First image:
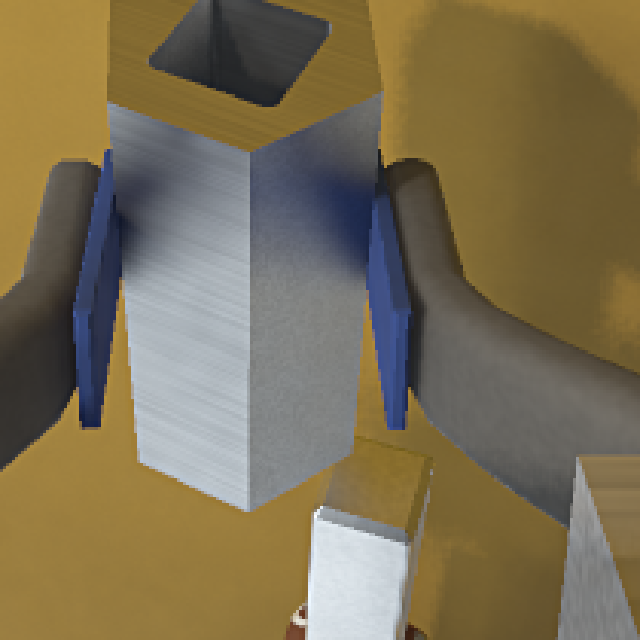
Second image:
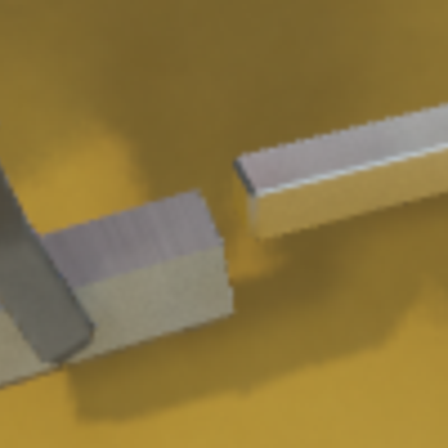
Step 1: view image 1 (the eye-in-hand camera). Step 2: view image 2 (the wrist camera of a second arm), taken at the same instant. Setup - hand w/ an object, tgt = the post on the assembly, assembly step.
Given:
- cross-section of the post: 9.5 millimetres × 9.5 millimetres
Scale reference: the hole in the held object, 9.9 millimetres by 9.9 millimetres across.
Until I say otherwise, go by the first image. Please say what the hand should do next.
Tilt the object's rear end 2° toward the camera, pivoting on its leading end. Twist it 9° counterclockwise, as seen from its rear end. Move the object 12.2 mm right and 1.1 mm toward the camera. Then slide it straight on.
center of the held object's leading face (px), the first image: (242, 408)
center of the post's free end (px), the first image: (374, 481)
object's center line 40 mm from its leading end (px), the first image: (241, 72)
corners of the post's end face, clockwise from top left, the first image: (343, 433), (426, 457), (406, 531), (321, 506)
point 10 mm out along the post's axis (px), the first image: (381, 422)
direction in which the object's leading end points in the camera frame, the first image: [0.02, 0.74, 0.68]
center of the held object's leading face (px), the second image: (211, 257)
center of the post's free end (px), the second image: (240, 200)
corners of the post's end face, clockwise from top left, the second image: (231, 163), (249, 196), (249, 237), (232, 204)
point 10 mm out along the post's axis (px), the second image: (179, 216)
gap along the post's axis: 9.0 mm
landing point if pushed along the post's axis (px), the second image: (268, 242)
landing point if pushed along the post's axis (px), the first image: (243, 461)
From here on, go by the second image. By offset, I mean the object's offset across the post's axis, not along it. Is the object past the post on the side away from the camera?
No
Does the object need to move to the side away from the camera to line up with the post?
Yes
